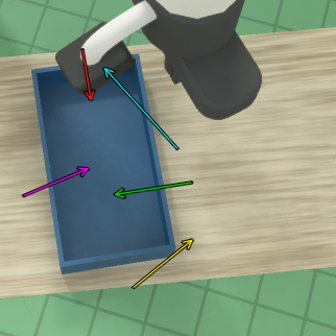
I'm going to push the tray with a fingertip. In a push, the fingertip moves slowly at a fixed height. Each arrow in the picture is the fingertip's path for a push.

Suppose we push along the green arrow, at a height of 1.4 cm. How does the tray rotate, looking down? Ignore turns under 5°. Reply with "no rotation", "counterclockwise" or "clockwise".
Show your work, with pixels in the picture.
The push goes from (191, 182) to (115, 194).
In the picture, it goes mostly left.
The center of mass is at (101, 164).
The push's line passes below the center of mass.
Pushing left, below the center of mass, turns it clockwise.
Answer: clockwise
